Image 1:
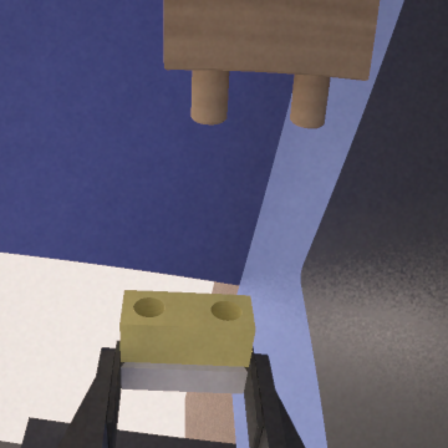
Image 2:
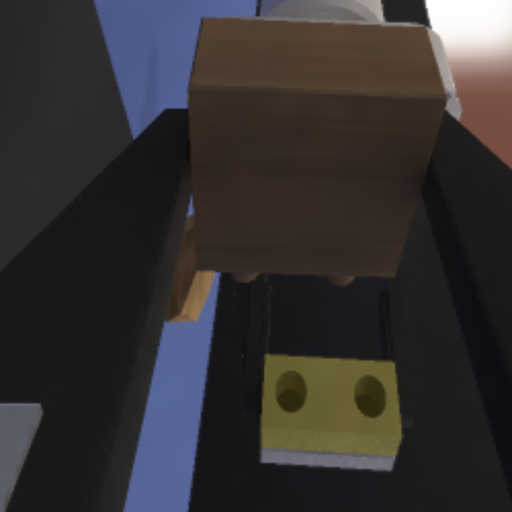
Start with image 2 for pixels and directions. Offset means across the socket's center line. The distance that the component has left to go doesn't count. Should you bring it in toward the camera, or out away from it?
In toward the camera
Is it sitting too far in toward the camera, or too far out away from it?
Too far out away from it
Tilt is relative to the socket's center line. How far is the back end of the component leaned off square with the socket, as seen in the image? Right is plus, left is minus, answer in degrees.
2°
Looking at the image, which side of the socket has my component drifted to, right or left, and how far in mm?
Left, 10.6 mm
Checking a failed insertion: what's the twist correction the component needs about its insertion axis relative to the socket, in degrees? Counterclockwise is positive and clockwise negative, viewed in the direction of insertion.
-2°
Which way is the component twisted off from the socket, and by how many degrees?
Counterclockwise, 2°
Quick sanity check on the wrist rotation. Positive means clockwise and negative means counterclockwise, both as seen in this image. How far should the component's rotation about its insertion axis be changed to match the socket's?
2°
